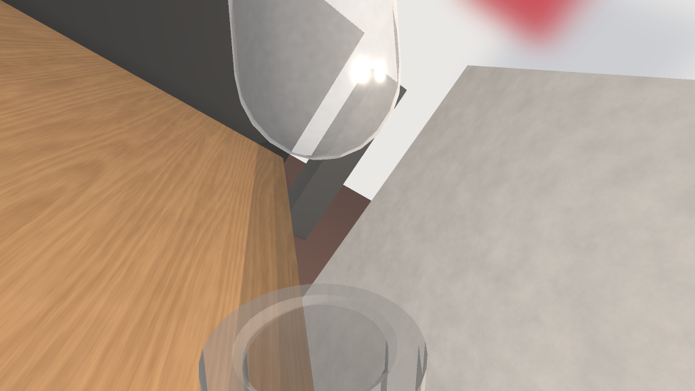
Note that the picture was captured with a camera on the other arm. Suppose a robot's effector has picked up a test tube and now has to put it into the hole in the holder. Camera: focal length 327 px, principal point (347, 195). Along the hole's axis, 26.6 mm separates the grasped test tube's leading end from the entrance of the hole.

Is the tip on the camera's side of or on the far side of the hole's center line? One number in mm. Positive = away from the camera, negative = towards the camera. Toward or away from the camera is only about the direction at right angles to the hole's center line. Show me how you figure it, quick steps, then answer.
Tip at (325, 158), hole at (316, 338)
Gap along the axis ≈ 26.6 mm
Pushed straight in, it lands at (326, 360)
Its miss has a component of 23.3 px towards the camera
Scale that way ≈ 5.08 px/mm
Offset = 23.3 / 5.08 = 4.6 mm
=> -4.6

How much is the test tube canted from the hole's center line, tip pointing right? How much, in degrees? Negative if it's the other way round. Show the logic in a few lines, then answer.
Tip at (325, 158)
10 mm back along its center line: (318, 67)
If it were straight, that would be at (325, 61)
The difference has a component of 6.5 px left
At about 9.39 px/mm, that's 6.5 / 9.39 = 0.7 mm
Its back end leans asin(0.7 / 10) = 4° that way, so its tip points right
=> 4

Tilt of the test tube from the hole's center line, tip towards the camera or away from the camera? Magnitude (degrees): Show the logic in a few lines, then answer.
If it were straight, the test tube would be seen about 82° from end-on
It's seen about 96° from end-on
Its back end leans 96 - 82 = 14° away from the camera, so its tip points towards the camera
=> 14° towards
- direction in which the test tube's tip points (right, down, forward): [0.08, 1.00, 0.02]
